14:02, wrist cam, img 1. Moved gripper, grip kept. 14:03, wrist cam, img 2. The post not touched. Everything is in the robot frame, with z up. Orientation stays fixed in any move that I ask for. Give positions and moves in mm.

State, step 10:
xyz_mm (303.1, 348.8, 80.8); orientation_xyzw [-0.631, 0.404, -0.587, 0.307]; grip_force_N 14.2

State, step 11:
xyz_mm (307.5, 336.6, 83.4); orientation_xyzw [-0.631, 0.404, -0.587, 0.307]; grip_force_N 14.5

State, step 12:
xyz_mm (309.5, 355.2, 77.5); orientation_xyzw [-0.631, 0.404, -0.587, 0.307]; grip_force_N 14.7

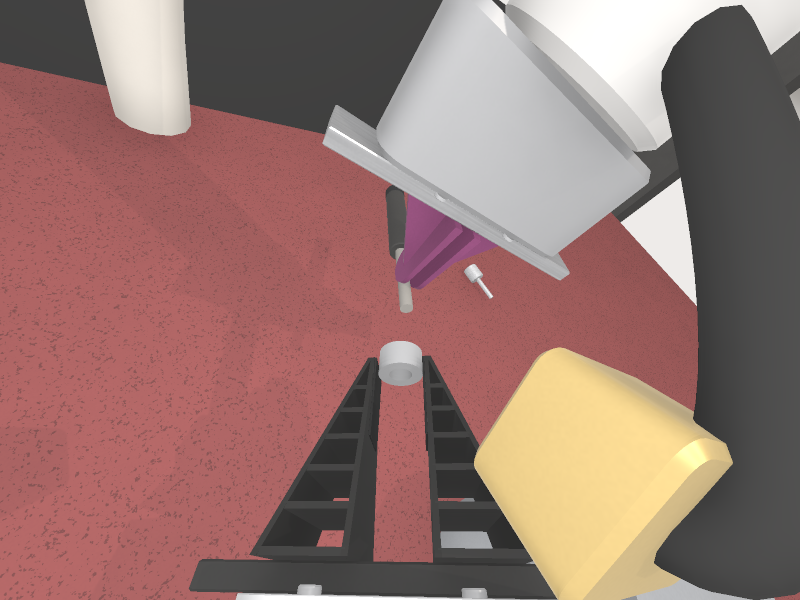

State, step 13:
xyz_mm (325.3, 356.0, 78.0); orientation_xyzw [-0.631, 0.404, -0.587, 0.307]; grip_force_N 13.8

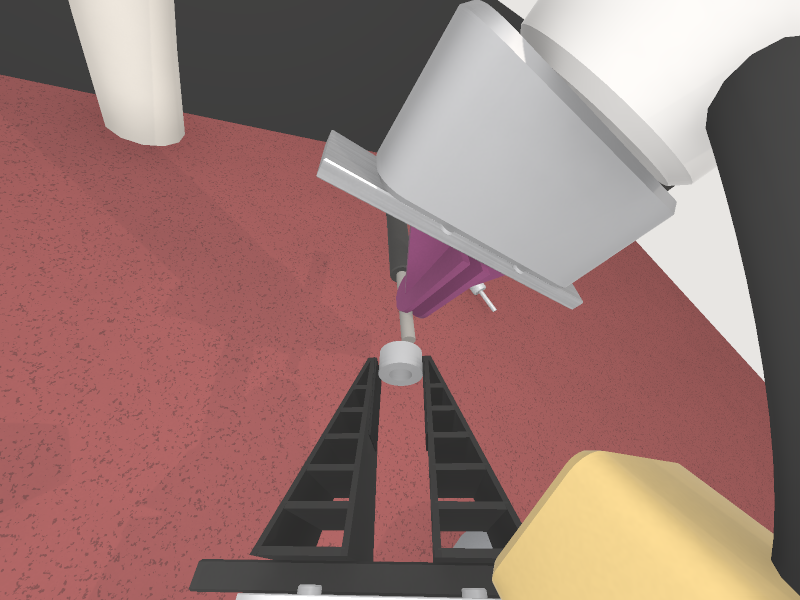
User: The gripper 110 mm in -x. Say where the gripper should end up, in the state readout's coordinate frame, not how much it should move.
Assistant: (215.3, 356.0, 78.0)
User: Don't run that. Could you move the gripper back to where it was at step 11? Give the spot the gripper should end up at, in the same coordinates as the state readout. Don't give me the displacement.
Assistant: (307.5, 336.6, 83.4)
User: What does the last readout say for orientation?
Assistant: [-0.631, 0.404, -0.587, 0.307]
